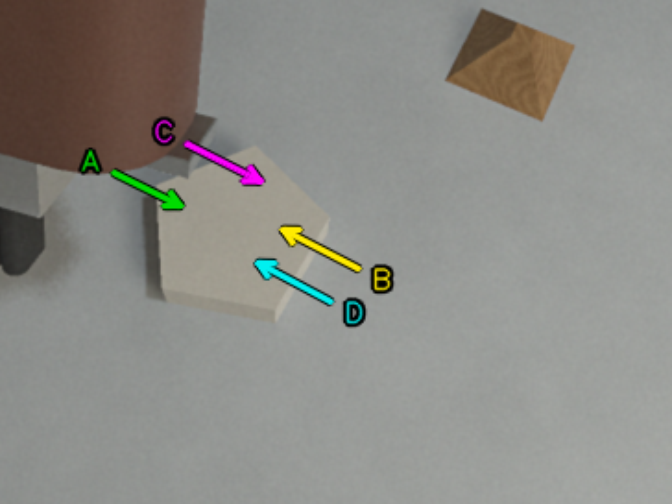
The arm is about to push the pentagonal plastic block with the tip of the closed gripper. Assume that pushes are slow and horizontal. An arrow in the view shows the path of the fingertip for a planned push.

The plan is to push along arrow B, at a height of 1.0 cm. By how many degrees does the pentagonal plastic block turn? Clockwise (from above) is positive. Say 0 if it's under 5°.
-18
